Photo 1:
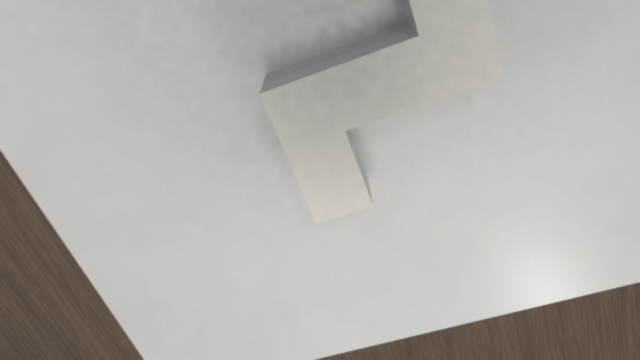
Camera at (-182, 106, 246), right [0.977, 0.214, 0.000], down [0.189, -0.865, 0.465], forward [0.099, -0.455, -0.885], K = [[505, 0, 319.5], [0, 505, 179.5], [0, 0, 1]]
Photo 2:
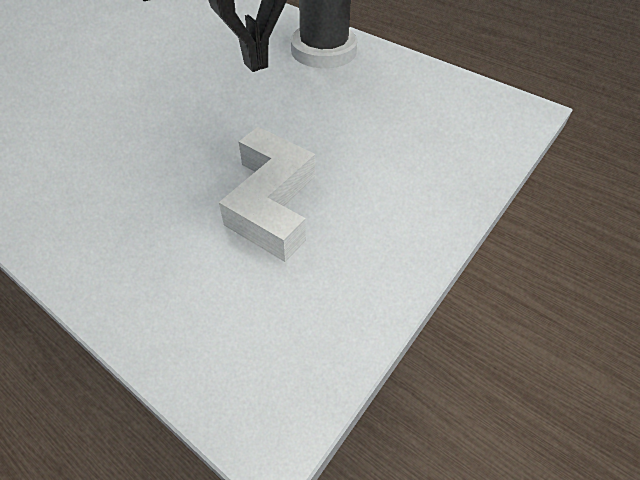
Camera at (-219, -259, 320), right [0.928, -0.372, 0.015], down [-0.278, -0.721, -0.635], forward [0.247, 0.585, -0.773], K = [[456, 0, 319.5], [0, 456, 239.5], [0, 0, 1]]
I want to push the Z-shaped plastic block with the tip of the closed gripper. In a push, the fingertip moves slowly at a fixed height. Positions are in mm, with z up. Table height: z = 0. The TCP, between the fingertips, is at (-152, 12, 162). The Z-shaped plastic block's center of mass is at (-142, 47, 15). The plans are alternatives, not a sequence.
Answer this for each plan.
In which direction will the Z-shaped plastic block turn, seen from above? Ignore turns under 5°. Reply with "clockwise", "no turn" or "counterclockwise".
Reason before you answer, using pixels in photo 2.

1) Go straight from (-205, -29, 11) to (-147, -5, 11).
Center of mass: (270, 188)
Path: (226, 272) to (283, 232)
Looking along the push, its line passes 46 mm right of the center of mass.
Pushing on the right turns it counterclockwise.
Answer: counterclockwise

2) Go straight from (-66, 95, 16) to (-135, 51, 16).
Center of mass: (270, 188)
Path: (324, 140) to (275, 183)
The line of the push goes through the center of mass.
That leaves almost no lever to turn it.
Answer: no turn

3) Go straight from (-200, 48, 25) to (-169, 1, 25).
Center of mass: (270, 188)
Path: (208, 196) to (255, 223)
Looking along the push, its line passes 48 mm right of the center of mass.
Pushing on the right turns it counterclockwise.
Answer: counterclockwise

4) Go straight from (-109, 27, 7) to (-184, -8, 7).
Center of mass: (270, 188)
Path: (310, 200) to (244, 249)
Looking along the push, its line passes 32 mm left of the center of mass.
Pushing on the left turns it clockwise.
Answer: clockwise

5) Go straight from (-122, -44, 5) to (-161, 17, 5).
Center of mass: (270, 188)
Path: (325, 260) to (261, 223)
Looking along the push, its line passes 32 mm left of the center of mass.
Pushing on the left turns it clockwise.
Answer: clockwise
